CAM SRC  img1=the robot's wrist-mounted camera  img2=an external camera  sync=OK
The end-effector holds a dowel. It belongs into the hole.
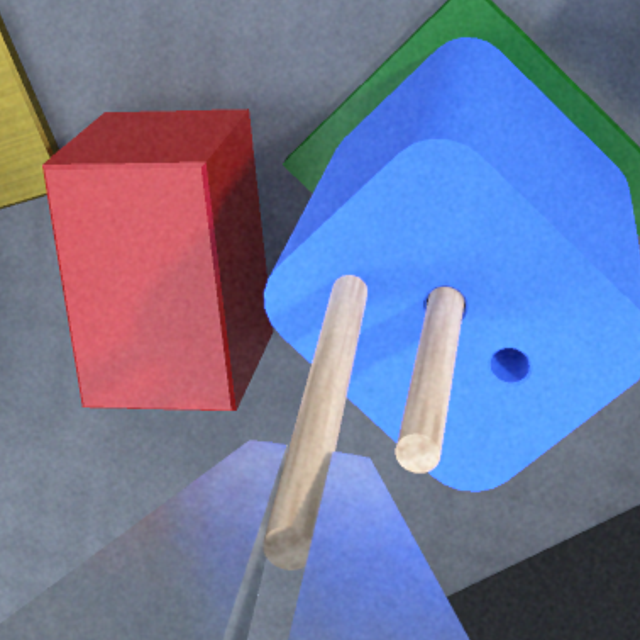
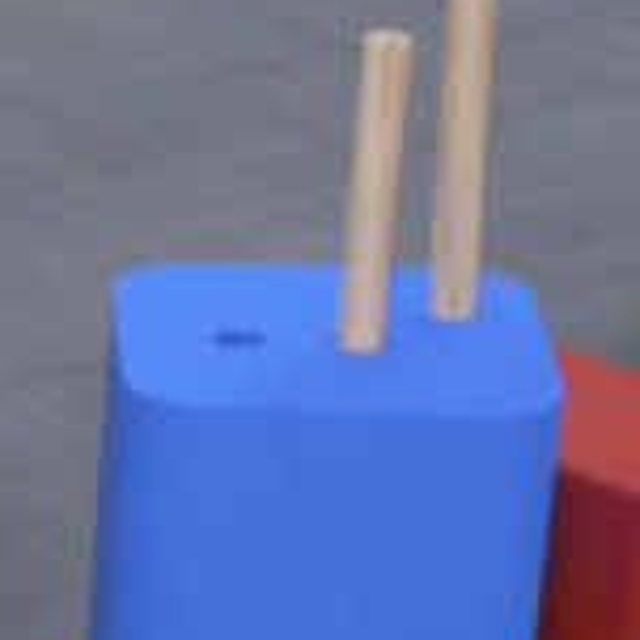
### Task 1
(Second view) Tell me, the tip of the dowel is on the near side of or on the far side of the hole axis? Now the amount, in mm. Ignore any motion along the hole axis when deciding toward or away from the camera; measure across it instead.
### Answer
9 mm to the far side

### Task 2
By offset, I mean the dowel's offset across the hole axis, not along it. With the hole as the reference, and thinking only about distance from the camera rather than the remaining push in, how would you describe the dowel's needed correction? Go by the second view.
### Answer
Closer to the camera

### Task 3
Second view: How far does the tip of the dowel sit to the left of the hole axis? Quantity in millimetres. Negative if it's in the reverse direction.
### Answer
-19

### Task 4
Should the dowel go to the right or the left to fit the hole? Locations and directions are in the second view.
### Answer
It should go to the left.

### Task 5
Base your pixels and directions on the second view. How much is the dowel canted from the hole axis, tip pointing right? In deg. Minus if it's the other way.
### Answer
2.2

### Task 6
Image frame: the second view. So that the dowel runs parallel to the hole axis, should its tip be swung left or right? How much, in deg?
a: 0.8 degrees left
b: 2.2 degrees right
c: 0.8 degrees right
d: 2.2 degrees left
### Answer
d

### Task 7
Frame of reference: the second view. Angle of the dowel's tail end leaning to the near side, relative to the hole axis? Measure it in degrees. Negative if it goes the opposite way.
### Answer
2.5

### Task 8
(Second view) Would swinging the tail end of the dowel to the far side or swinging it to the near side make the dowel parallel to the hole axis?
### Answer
far side
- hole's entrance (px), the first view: (509, 366)
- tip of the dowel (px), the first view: (350, 291)
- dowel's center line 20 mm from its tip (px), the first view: (327, 383)
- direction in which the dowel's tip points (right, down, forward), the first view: [0.10, -0.30, 0.95]
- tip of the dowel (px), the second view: (451, 310)
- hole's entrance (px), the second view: (239, 336)
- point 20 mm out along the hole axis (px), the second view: (257, 131)
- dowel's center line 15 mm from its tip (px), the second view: (461, 160)
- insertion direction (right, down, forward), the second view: [0.02, 0.88, 0.47]
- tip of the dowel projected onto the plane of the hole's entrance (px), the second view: (451, 313)
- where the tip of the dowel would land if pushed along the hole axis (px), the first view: (350, 290)
